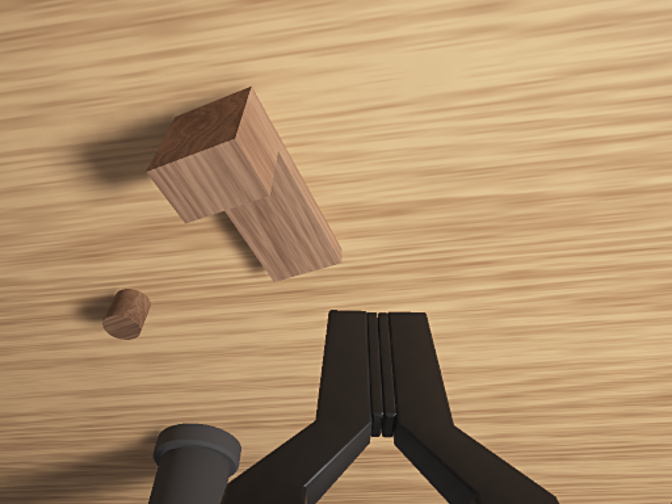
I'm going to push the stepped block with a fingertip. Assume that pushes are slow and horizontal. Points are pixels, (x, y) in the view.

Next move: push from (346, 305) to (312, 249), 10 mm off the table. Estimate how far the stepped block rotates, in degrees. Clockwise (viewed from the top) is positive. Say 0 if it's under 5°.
0
